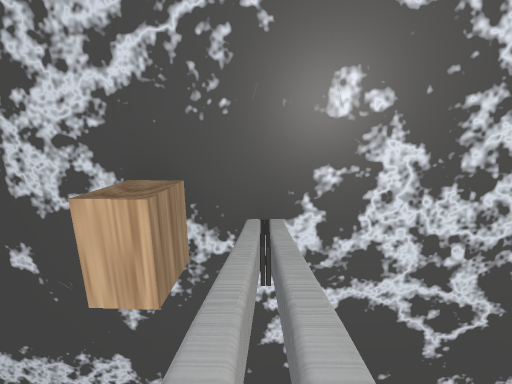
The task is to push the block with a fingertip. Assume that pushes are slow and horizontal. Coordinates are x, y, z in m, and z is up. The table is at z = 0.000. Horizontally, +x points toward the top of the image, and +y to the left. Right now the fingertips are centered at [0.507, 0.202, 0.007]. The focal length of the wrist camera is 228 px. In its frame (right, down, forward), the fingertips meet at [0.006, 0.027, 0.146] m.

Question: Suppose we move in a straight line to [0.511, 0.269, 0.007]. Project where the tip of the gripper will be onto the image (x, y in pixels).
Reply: [161, 225]

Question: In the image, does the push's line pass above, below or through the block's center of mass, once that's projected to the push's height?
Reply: Through it

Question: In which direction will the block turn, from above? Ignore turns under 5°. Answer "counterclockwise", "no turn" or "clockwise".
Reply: no turn

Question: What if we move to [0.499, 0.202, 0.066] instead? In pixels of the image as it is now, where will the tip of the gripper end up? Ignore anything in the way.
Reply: [265, 312]

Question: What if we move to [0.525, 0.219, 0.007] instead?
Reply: [238, 207]
